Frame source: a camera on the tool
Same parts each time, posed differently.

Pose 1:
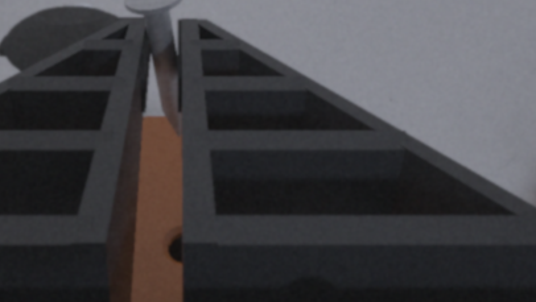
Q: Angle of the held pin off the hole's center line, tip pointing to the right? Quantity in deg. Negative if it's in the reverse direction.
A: 5.3

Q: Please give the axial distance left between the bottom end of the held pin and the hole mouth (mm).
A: 27

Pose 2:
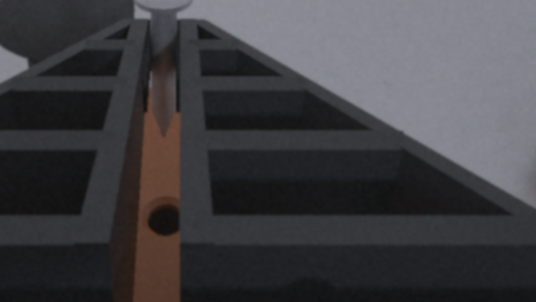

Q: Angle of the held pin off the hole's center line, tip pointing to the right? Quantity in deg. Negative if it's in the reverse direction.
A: -2.3

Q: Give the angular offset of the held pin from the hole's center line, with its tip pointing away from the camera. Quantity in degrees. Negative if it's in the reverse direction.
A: 0.3

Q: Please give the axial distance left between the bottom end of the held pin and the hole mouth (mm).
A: 15

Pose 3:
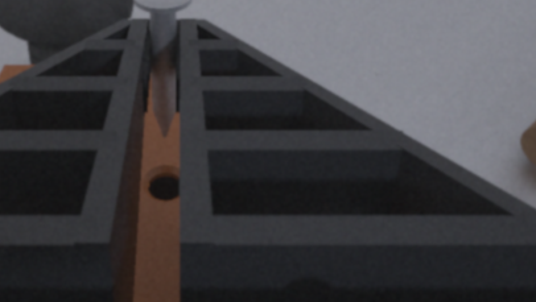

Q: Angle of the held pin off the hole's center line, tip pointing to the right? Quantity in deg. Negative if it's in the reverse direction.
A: 0.0

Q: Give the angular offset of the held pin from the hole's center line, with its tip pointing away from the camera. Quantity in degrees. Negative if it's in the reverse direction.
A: 0.0

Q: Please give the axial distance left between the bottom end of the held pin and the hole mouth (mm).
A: 13

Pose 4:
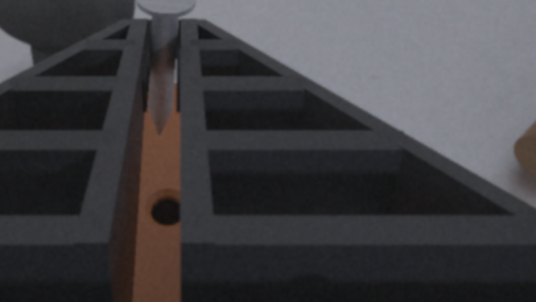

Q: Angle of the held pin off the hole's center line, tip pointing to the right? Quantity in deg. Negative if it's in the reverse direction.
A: -3.1

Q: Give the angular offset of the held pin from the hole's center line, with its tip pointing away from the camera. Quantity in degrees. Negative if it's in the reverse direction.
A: 0.3

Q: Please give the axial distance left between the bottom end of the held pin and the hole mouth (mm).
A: 20

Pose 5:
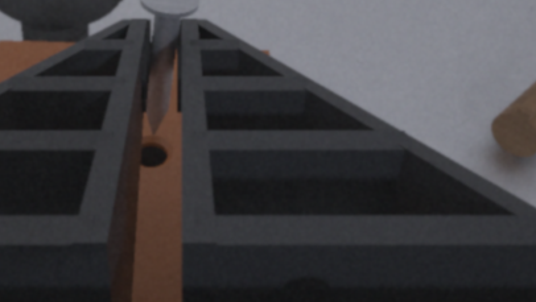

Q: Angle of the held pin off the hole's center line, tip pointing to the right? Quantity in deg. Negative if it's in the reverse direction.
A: -4.6

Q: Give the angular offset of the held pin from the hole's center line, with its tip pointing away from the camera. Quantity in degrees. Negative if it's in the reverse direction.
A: 2.2

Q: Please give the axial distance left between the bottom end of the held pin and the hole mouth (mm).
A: 12

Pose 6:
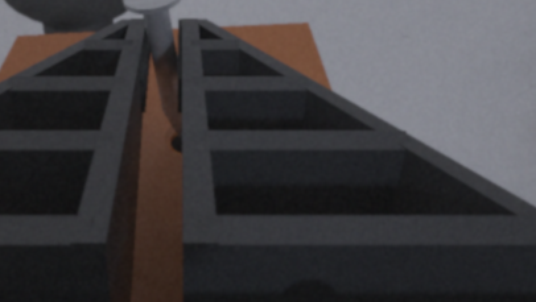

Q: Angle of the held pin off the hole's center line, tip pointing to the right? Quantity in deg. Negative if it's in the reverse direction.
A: 4.7

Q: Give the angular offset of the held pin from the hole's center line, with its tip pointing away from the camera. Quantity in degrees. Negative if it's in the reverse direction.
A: -0.4

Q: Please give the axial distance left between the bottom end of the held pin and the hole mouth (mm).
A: 0

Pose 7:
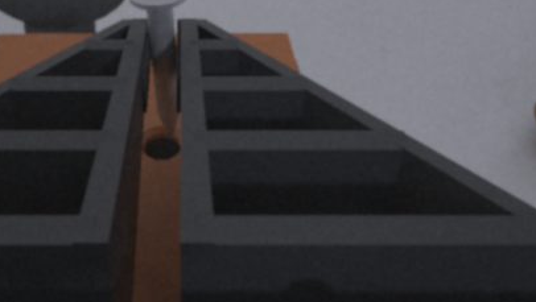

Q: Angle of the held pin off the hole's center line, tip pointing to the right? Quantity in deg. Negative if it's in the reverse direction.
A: 2.6

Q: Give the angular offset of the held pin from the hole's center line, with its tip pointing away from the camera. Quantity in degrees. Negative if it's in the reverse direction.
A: -1.6

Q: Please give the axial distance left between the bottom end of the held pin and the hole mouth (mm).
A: 1

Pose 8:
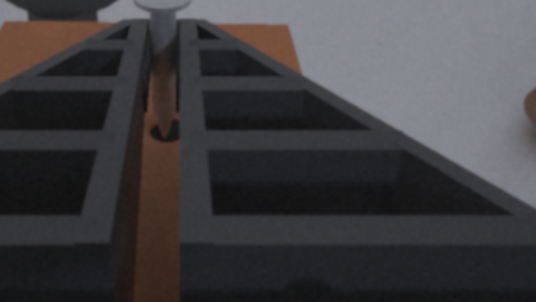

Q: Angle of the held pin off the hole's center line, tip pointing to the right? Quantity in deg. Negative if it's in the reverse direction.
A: 0.0

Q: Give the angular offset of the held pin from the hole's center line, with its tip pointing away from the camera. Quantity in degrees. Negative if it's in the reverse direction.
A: 0.0

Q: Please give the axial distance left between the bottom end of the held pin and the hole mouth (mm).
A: 1
